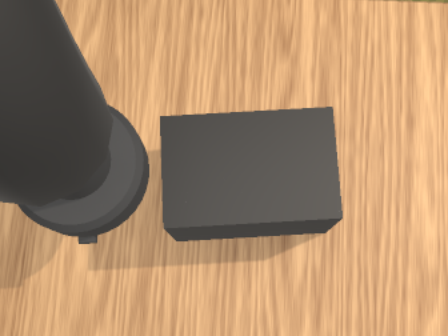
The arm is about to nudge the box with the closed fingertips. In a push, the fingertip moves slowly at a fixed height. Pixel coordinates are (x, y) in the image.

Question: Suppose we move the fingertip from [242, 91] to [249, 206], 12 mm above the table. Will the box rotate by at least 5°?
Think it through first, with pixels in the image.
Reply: In the image, it goes mostly down.
The center of mass is at [249, 179]. Projected to the push's height, it's at [248, 187].
The push's line passes through the center of mass.
Pushing down, through the center of mass, slides it with almost no turn.
Answer: No.
